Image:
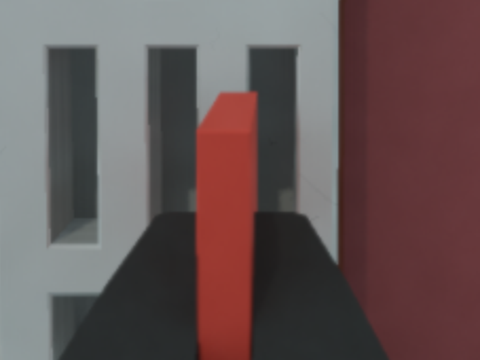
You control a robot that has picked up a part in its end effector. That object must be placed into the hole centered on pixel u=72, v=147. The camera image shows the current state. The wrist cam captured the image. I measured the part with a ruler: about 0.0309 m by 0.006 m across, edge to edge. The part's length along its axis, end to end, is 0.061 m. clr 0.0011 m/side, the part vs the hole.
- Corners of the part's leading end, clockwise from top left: (220, 91), (257, 91), (257, 279), (220, 279)
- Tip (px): (238, 186)
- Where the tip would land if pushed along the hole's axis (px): (239, 183)
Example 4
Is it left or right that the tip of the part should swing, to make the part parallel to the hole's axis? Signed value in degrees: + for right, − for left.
0
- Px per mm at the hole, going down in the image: 6.0
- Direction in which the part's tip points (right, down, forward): [0.01, -0.09, 1.00]
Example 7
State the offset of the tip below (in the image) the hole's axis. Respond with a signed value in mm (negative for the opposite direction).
6.0
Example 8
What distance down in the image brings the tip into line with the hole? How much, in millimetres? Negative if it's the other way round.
-6.0
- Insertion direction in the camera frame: [0.00, -0.09, 1.00]
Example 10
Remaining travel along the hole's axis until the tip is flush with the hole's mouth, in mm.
Hard to tell from nearly end-on: probably 0 to 13 mm. A look from the side would settle it.
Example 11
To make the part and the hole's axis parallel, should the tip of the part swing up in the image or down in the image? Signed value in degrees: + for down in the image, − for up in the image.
0
